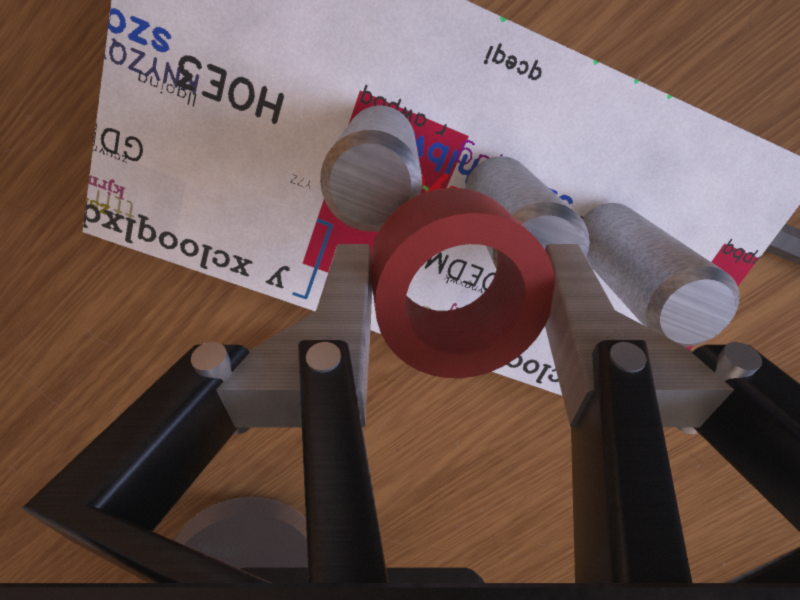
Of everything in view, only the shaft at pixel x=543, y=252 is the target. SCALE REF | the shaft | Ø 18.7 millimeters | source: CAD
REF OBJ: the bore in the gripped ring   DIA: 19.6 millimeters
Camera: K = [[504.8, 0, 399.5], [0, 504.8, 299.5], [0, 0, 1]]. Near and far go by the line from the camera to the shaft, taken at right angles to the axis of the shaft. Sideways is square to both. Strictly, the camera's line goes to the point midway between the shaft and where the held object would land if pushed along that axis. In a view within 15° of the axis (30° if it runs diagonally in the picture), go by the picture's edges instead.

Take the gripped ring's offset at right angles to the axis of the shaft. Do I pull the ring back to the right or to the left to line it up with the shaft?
right
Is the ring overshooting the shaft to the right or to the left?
left
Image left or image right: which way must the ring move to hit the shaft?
Image right
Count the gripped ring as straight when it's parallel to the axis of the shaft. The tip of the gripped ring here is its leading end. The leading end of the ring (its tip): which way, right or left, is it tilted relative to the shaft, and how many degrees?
Left, 5.3°
